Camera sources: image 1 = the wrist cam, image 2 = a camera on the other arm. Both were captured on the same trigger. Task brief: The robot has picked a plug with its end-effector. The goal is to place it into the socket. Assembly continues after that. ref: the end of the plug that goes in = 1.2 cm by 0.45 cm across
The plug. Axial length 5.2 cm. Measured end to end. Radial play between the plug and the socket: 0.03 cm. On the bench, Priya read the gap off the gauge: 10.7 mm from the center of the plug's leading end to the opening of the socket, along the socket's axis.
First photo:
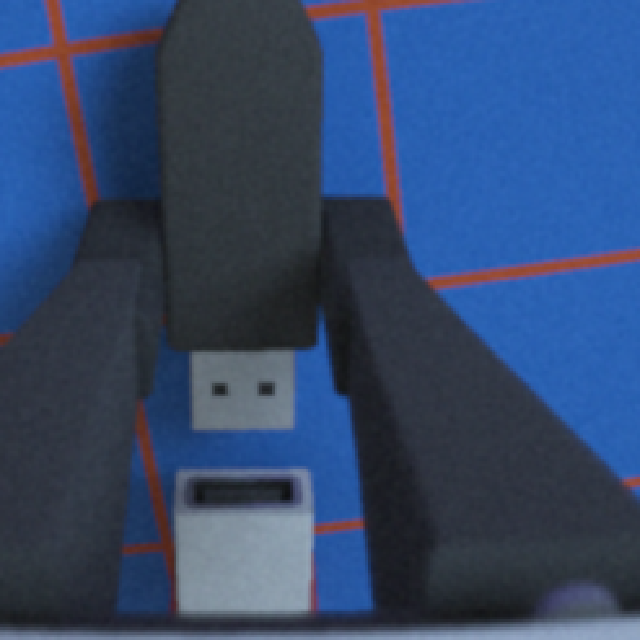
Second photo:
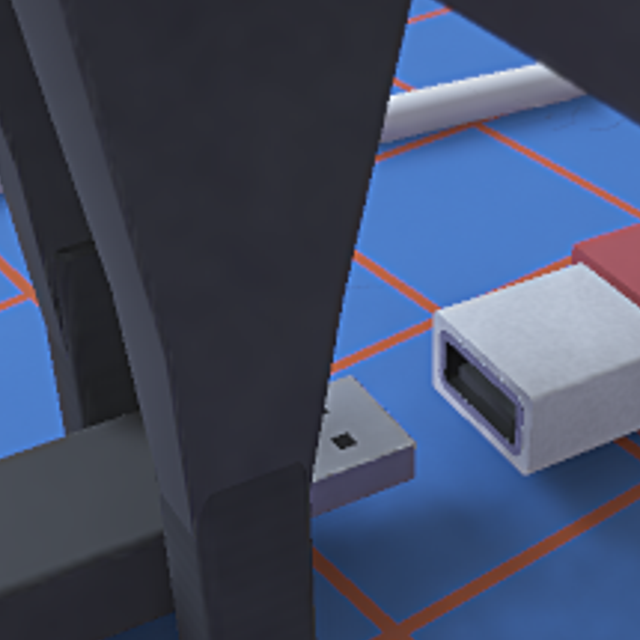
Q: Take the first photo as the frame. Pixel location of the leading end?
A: [243, 420]

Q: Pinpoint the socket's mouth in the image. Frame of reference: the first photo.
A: [243, 491]

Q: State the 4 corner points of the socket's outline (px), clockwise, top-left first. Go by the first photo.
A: [193, 480], [292, 479], [294, 503], [192, 503]

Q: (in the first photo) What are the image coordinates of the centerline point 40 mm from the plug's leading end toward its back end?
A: [239, 96]

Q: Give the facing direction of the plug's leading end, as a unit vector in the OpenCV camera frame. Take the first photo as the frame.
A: [0.03, 0.91, 0.41]

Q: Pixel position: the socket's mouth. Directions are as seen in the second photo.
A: [479, 391]

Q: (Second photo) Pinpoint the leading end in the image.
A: [383, 425]

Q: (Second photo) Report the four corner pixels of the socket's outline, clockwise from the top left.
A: [445, 338], [517, 405], [514, 447], [444, 379]

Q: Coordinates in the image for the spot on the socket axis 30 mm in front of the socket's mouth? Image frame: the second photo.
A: [198, 496]

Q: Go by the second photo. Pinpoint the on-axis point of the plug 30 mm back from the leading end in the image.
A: [86, 534]

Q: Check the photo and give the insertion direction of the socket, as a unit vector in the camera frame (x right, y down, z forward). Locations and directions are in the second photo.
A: [0.88, -0.34, 0.34]

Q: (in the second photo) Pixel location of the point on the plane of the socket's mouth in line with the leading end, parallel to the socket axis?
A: [479, 389]

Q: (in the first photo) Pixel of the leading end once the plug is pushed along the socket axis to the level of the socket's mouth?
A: [243, 492]

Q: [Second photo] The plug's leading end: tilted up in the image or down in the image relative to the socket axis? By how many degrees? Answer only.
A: 0 deg

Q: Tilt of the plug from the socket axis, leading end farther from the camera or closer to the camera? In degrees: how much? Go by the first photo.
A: 0 deg
